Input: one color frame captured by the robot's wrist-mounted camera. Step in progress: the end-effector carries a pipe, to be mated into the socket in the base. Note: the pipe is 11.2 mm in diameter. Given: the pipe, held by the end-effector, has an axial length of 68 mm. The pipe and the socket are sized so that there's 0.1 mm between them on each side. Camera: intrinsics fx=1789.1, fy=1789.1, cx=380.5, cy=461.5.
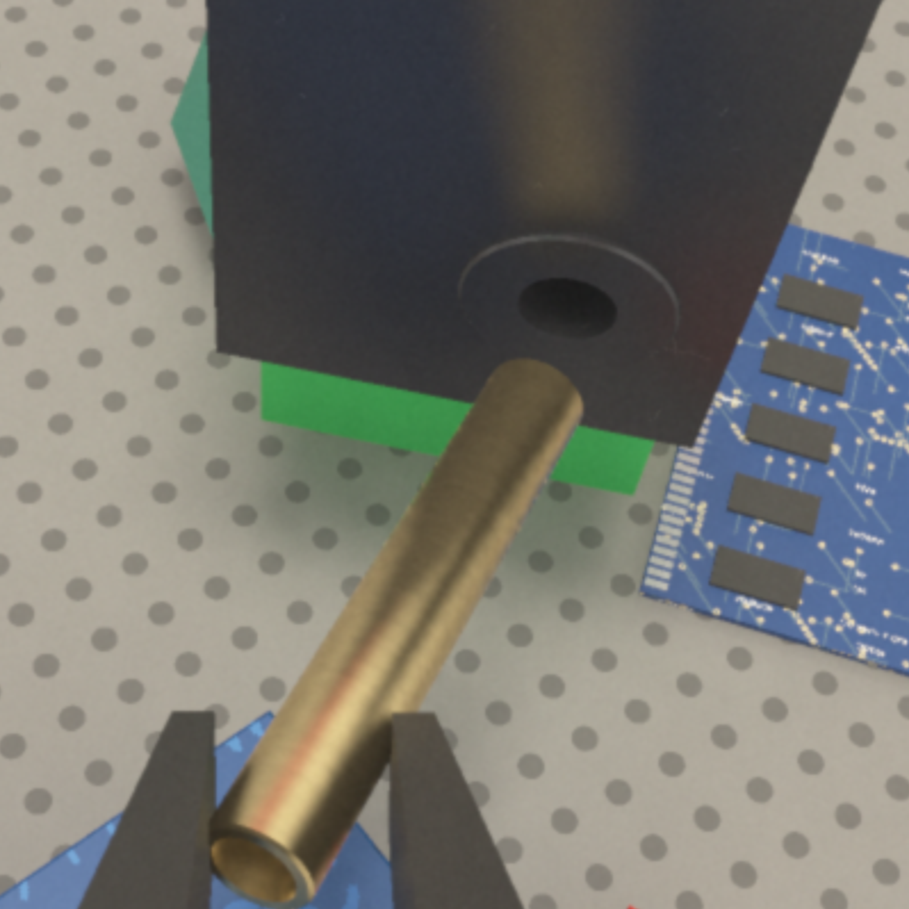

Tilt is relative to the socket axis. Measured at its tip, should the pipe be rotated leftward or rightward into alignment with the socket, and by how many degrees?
Leftward, 14°

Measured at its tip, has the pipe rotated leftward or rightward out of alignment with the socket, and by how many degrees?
Rightward, 14°

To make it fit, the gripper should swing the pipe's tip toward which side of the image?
Left

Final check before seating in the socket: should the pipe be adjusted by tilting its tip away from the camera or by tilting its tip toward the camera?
It should be adjusted by tilting its tip 15° toward the camera.

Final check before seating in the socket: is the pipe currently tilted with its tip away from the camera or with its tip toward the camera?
It is tilted with its tip 15° away from the camera.

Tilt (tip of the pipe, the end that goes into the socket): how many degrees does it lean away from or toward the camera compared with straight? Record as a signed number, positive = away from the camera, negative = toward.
15°

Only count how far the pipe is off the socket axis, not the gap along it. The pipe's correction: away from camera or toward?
Toward the camera.

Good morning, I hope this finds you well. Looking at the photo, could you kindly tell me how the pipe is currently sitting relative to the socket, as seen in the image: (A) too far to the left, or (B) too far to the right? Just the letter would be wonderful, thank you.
A
